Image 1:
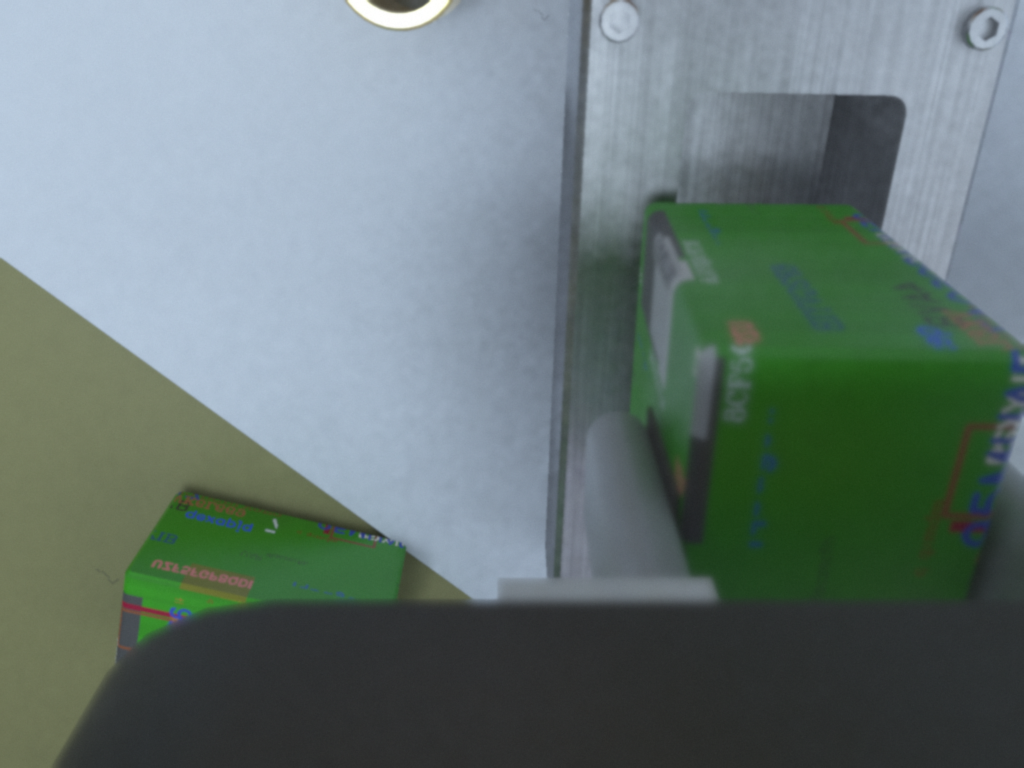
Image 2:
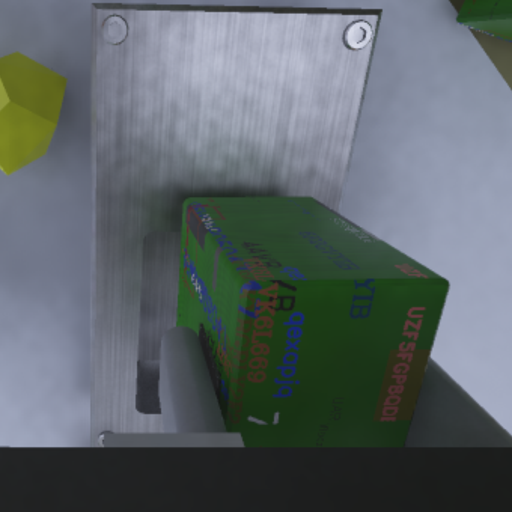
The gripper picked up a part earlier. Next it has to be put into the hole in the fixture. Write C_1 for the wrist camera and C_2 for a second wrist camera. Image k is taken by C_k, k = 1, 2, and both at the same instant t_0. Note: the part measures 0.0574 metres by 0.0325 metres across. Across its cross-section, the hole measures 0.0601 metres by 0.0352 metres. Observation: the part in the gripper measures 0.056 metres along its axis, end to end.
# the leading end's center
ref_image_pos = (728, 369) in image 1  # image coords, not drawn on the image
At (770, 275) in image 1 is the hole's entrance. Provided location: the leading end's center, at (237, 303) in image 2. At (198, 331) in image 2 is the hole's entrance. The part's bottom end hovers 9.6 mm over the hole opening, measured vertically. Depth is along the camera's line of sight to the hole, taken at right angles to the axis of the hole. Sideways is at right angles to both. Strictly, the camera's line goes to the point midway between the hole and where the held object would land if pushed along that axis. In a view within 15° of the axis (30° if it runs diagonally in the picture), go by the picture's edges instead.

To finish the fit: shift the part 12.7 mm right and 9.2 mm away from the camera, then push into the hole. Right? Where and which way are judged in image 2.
No. That move goes the wrong way. Swing the part's rear end 3° left, pivoting on its leading end. Move the part 12.7 mm left and 9.2 mm away from the camera. Then slide it straight in.
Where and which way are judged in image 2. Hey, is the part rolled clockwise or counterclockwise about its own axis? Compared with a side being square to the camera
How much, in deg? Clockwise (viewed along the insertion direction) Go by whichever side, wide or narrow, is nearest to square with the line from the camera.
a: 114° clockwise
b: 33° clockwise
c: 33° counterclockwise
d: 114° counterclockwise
b
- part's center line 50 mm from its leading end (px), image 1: (808, 554)
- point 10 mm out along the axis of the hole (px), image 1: (787, 295)
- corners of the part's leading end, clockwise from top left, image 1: (649, 206), (849, 208), (794, 506), (627, 502)
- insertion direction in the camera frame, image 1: [0.00, -0.43, 0.90]
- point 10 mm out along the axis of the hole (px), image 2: (204, 348)
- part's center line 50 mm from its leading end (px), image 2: (306, 416)
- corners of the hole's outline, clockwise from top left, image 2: (143, 231), (274, 233), (245, 415), (135, 413)
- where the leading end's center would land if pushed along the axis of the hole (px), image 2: (230, 288)
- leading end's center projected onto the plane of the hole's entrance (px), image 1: (715, 347)
